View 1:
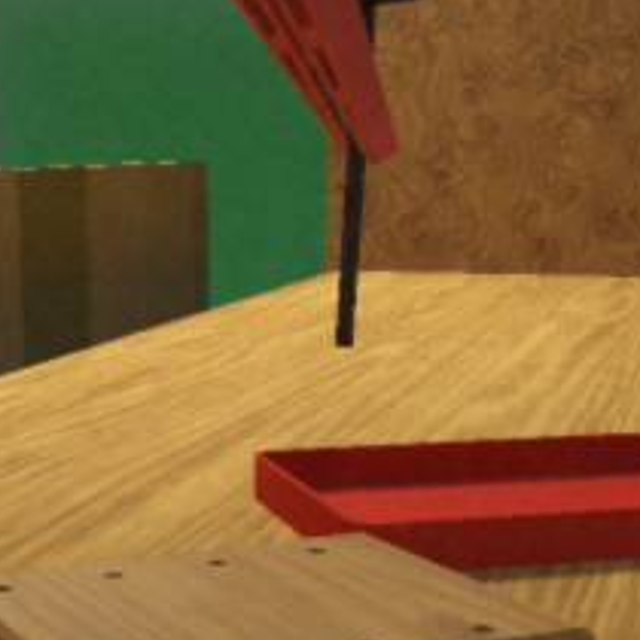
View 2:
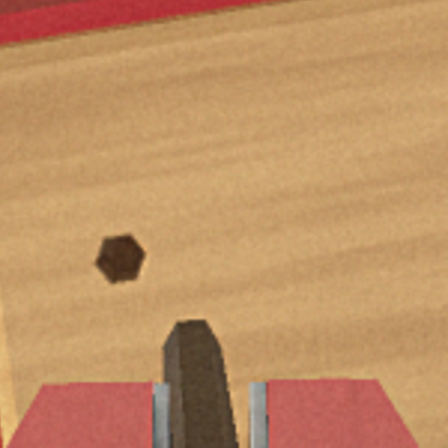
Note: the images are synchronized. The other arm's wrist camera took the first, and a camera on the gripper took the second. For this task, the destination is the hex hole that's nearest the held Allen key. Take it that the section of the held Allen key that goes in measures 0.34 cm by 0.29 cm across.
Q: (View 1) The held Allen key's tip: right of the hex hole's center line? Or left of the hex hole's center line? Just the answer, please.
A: Right
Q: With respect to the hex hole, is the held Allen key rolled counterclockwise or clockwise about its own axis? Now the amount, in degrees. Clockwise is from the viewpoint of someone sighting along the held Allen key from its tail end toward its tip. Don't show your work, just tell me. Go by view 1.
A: Clockwise, 8 deg
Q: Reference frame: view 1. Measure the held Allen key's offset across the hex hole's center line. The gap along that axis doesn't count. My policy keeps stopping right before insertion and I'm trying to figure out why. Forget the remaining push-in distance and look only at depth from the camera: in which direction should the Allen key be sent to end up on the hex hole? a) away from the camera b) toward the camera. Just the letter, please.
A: a
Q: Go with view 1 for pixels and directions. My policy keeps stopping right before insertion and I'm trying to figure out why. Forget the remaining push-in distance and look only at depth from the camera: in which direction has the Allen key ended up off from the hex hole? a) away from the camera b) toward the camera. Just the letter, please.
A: b
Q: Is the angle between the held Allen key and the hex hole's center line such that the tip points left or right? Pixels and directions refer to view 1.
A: Left
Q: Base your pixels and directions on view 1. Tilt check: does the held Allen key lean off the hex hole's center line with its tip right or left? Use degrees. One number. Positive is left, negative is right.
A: +2
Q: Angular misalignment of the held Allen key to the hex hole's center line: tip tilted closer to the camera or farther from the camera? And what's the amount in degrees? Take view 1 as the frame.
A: Farther, 1 deg
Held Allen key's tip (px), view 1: [343, 346]
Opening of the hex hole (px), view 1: [316, 550]
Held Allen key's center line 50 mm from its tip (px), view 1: [363, 46]
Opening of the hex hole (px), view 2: [121, 259]
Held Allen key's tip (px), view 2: [191, 346]
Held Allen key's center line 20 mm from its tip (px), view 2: [200, 431]
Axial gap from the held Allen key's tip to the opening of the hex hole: 0.0394 m
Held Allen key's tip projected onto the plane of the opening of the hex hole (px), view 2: [194, 225]
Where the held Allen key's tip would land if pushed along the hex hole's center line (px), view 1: [338, 556]
